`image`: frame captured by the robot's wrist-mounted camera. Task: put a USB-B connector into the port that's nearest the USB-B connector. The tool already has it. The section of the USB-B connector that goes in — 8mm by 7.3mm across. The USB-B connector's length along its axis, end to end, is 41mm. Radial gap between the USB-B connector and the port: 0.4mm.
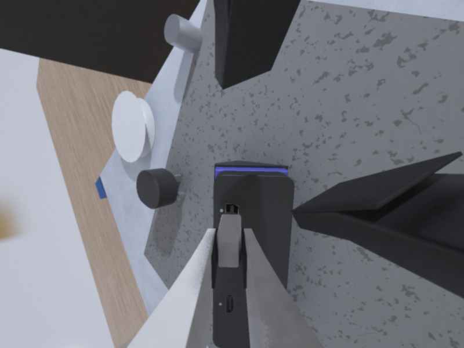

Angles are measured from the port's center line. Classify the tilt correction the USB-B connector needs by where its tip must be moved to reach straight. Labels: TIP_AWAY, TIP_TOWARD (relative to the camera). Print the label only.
TIP_TOWARD
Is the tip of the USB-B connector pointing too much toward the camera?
No
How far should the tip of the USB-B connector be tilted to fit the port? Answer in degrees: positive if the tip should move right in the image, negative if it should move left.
-1.9°
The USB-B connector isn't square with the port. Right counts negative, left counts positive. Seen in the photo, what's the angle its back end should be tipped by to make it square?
-1.9°
